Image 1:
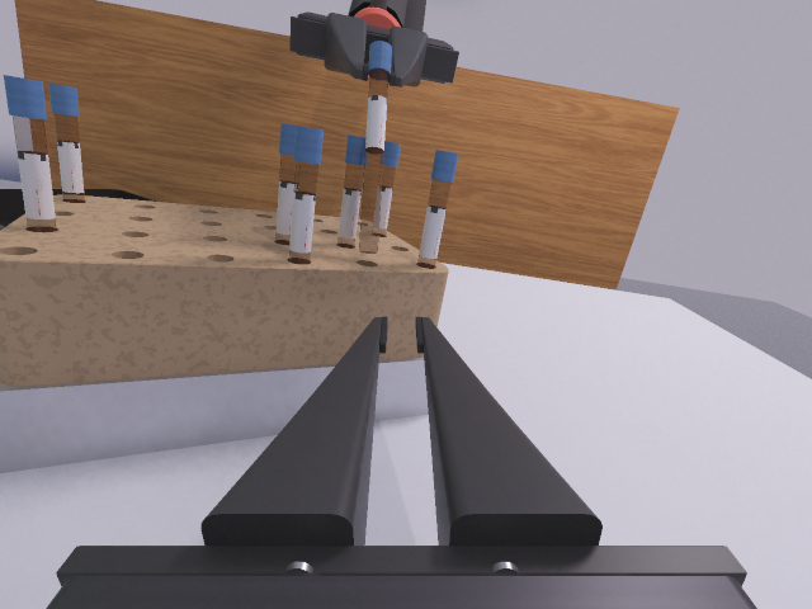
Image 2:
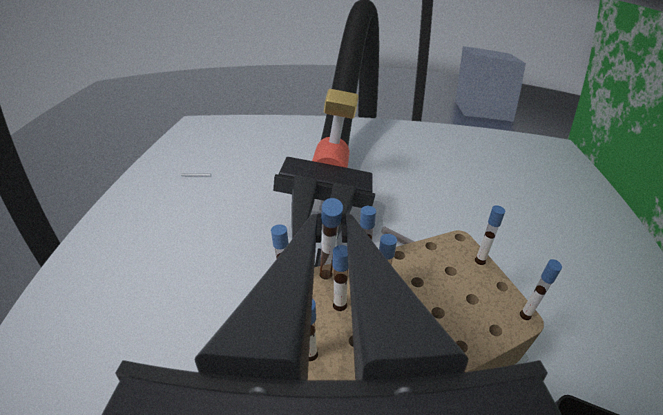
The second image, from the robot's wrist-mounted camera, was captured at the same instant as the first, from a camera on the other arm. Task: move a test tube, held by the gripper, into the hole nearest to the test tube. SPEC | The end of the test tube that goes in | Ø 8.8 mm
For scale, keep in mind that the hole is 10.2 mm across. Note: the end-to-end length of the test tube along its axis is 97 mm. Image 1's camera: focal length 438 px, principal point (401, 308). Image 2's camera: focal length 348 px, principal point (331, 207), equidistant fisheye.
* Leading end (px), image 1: (368, 252)
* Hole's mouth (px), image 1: (367, 263)
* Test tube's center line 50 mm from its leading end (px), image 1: (374, 146)
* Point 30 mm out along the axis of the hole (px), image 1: (376, 197)
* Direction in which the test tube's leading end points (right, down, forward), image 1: [-0.06, 1.00, -0.02]
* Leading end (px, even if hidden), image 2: (325, 273)
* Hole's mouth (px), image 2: (326, 274)
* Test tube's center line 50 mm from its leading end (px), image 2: (328, 245)
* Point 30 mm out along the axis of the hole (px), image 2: (325, 245)
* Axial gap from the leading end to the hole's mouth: 4.6 mm
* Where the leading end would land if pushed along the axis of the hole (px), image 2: (325, 277)
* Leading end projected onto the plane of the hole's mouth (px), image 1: (366, 261)
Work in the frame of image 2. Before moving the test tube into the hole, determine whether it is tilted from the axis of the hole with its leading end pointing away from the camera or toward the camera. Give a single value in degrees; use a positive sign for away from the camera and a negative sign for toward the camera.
+22
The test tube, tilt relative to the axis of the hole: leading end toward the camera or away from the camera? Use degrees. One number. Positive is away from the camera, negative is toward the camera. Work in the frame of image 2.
+22
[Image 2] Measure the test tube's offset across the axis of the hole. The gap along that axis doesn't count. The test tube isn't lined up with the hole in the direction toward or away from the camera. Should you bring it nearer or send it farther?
Farther
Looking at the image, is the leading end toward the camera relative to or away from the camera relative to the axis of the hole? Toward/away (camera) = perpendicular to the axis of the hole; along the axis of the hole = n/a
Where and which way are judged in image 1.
Away
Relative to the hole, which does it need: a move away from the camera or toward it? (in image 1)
toward
